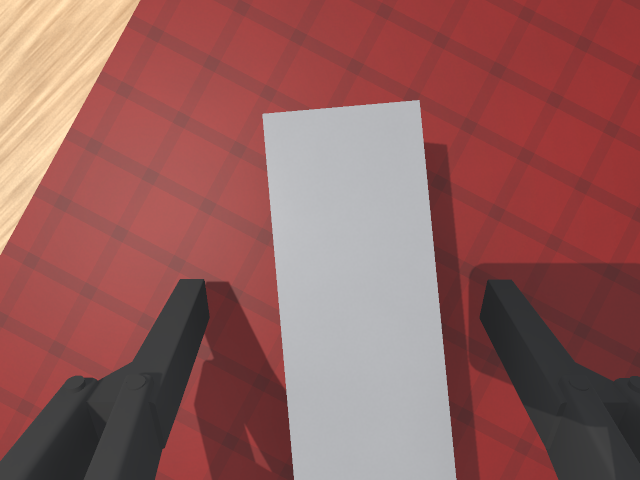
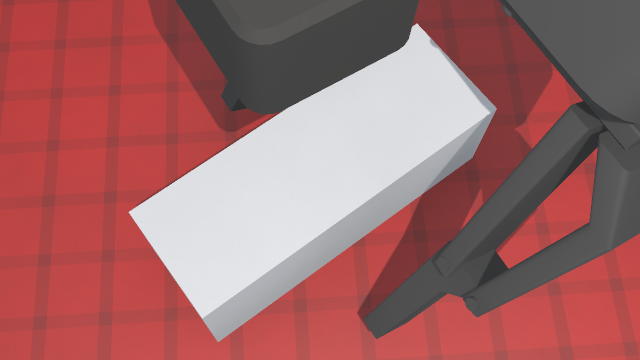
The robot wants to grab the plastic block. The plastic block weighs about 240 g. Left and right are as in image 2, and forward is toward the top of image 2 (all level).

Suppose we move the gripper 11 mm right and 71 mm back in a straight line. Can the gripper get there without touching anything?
No.
